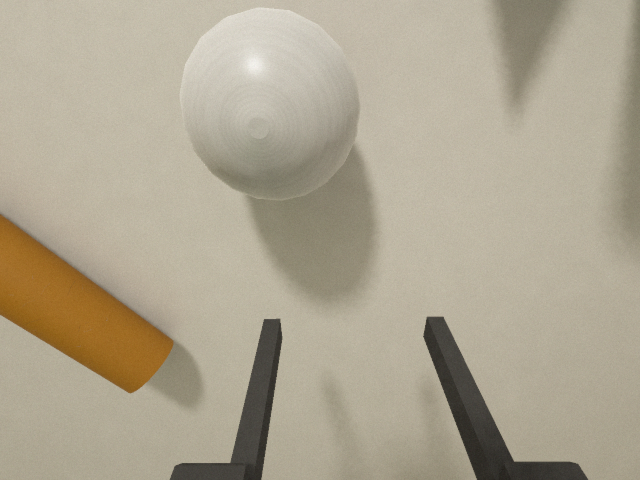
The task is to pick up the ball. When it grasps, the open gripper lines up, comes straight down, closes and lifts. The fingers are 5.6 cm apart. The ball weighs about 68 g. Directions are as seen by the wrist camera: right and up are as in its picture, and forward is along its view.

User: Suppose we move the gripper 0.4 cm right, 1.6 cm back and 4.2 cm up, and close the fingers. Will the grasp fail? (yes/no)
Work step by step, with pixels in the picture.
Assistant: Open fingertips: (287, 219) and (452, 216)
Their height above the table: 5.1 cm
Way in: clear.
Between the pads: nothing. They close 0.6 cm to the side of it.
Answer: yes
